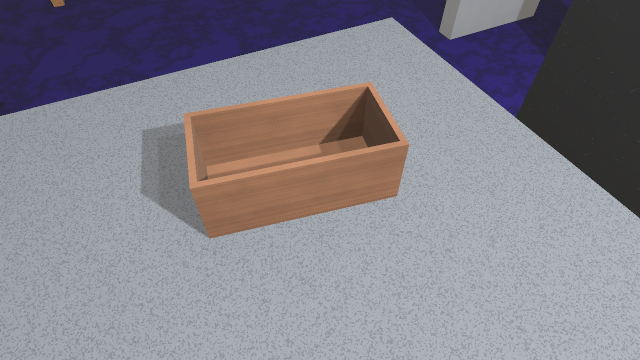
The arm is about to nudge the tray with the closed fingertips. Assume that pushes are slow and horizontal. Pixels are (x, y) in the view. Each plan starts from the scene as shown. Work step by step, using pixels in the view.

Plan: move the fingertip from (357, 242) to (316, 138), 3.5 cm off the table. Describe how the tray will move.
Center of mass: (294, 161)
Looking along the push, its line passes 1.6 cm right of the center of mass.
Pushing on the right turns it counterclockwise.
Answer: It slides, and turns counterclockwise by about 30° (seen from above).

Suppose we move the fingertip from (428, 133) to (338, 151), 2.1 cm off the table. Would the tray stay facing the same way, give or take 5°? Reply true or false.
Center of mass: (294, 161)
The line of the push goes through the center of mass.
That leaves almost no lever to turn it.
Answer: true

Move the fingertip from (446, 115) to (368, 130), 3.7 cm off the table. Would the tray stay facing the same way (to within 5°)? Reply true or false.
Center of mass: (294, 161)
Looking along the push, its line passes 0.1 cm left of the center of mass.
That leaves almost no lever to turn it.
Answer: true
